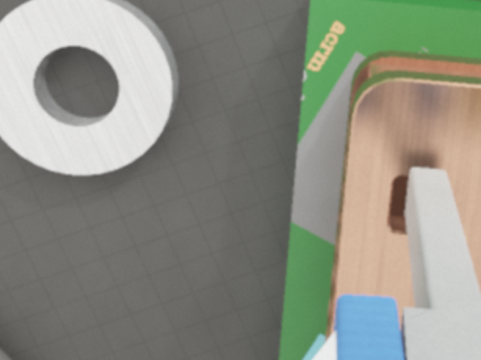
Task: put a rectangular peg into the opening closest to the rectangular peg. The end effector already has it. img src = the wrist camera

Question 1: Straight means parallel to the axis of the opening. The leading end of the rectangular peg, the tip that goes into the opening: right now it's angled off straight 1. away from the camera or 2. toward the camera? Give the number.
1
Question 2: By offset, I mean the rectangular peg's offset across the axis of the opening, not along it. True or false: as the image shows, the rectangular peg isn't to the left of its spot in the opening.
True
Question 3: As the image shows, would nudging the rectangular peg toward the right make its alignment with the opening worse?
Yes
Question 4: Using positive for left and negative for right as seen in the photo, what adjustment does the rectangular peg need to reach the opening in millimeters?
+3 mm
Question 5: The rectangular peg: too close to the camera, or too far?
Too close
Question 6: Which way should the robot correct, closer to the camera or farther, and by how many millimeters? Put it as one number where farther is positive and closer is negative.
+4 mm
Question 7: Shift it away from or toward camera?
Away
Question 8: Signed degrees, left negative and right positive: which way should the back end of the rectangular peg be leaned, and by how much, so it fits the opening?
+2.0°
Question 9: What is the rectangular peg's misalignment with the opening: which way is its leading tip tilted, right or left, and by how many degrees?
Right, 2.0 degrees
